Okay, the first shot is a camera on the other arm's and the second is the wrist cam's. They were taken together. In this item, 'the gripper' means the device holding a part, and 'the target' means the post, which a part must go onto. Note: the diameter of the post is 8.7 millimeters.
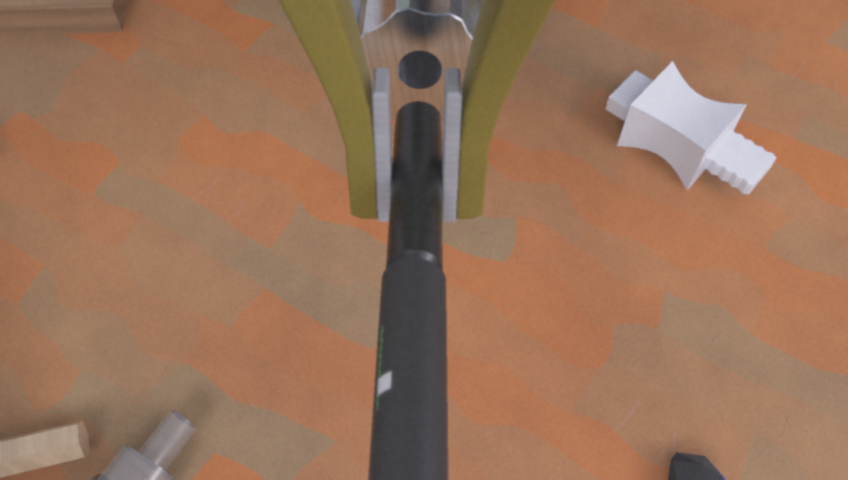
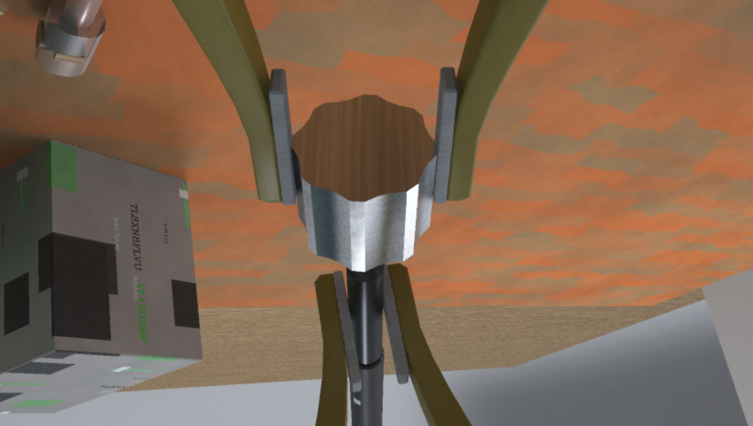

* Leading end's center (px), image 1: (419, 70)
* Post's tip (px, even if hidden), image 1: (418, 116)
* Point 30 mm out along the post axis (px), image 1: (420, 36)
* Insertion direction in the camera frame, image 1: [-0.02, 0.67, -0.74]
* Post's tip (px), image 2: (365, 262)
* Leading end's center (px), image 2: (364, 217)
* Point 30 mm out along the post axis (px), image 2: (364, 175)
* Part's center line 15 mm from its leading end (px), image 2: (364, 170)
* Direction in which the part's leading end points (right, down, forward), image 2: [0.00, 0.62, 0.79]
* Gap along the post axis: 16.4 mm
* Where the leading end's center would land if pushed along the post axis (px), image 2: (365, 262)
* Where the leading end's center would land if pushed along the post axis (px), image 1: (418, 116)
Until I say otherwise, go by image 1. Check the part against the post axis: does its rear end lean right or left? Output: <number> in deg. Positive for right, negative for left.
0
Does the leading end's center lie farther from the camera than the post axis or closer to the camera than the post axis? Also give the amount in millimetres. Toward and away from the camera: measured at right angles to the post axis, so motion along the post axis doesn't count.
0.1 mm farther
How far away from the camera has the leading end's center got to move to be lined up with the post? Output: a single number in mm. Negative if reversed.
-0.1
